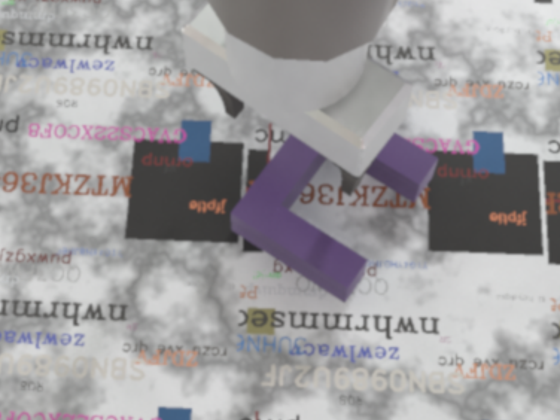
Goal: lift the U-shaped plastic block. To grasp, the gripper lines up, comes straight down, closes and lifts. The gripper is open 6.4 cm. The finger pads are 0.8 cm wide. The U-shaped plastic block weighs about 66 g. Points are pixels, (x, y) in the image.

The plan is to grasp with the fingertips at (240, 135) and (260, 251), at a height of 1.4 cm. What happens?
It slips out as the fingers close.
